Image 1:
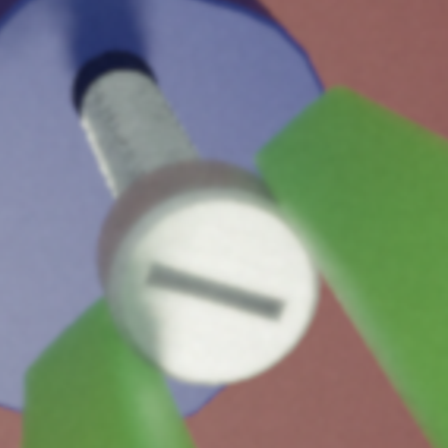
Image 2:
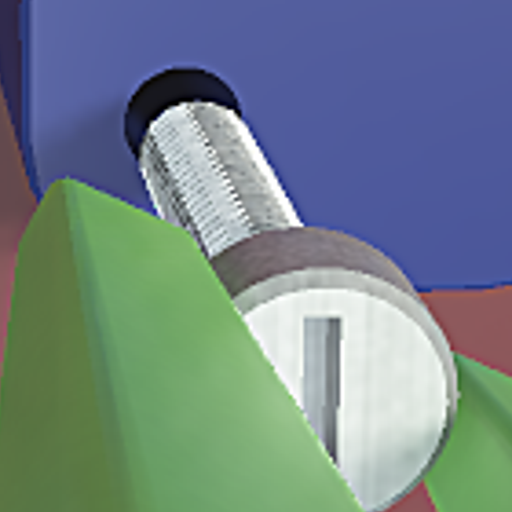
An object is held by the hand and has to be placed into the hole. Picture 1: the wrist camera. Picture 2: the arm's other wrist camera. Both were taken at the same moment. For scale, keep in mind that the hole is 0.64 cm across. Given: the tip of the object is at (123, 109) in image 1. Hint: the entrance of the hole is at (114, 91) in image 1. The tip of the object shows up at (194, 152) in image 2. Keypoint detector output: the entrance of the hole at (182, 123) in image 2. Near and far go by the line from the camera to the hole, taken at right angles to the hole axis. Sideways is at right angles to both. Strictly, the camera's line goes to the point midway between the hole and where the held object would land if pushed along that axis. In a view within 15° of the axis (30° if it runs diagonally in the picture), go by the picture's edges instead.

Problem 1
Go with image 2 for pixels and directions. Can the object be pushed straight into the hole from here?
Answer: Yes. It's lined up and straight, so guide it straight in.
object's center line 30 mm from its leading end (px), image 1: (214, 288)
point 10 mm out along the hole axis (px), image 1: (138, 138)
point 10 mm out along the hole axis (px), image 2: (215, 187)
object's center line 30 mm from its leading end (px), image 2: (317, 401)
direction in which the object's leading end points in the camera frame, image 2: [0.00, -0.23, 0.97]
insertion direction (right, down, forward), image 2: [0.00, -0.23, 0.97]
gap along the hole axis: 4.3 mm
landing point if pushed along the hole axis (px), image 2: (181, 125)
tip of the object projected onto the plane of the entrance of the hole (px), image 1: (113, 90)
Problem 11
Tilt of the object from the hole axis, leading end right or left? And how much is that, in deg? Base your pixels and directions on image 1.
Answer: 0 degrees
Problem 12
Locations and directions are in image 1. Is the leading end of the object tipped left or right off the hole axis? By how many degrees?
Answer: 0 degrees
